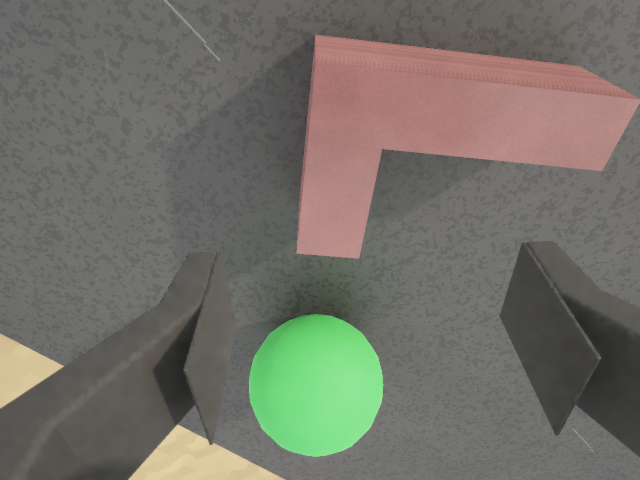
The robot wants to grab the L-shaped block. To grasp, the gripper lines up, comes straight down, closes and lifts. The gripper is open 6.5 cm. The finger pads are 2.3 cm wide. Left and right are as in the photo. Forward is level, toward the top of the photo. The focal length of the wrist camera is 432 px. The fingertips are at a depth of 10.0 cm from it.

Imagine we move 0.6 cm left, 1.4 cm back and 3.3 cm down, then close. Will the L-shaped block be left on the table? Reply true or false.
true
